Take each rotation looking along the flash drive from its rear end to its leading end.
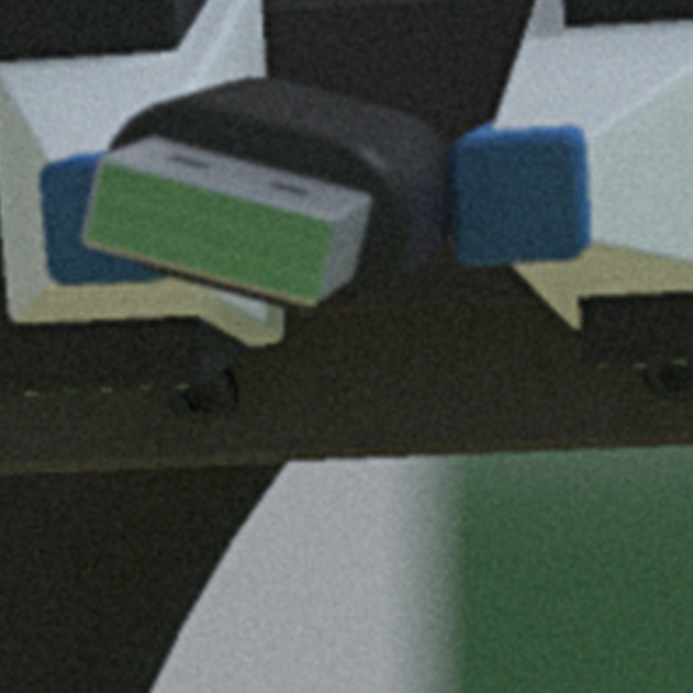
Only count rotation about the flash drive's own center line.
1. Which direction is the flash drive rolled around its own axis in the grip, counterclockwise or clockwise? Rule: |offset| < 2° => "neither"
Counterclockwise

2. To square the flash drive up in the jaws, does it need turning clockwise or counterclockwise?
Clockwise
